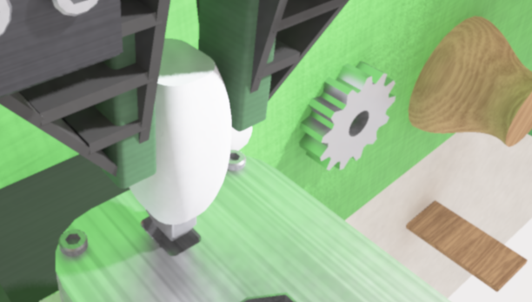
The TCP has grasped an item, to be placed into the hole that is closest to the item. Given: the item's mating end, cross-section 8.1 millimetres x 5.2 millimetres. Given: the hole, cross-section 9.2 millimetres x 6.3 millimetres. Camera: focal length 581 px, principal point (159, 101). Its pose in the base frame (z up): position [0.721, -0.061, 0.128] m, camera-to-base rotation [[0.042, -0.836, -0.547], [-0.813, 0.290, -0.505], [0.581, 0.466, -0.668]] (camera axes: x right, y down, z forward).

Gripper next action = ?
It's lined up and straight, so push it straight in.

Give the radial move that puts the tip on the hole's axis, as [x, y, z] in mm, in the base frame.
[0.0, 0.0, 0.0]

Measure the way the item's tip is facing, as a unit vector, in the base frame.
[-1.00, -0.06, 0.00]

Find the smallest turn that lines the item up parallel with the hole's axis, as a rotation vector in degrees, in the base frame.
[0, 0, 0]

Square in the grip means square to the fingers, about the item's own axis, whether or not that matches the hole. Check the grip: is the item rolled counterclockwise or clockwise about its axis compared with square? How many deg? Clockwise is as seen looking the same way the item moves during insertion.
0°
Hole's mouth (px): (170, 230)
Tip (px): (170, 226)
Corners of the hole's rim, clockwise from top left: (140, 222), (169, 207), (201, 239), (171, 256)
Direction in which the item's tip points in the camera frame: [0.01, 0.82, 0.58]
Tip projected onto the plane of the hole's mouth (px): (170, 230)
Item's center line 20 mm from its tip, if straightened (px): (170, 135)
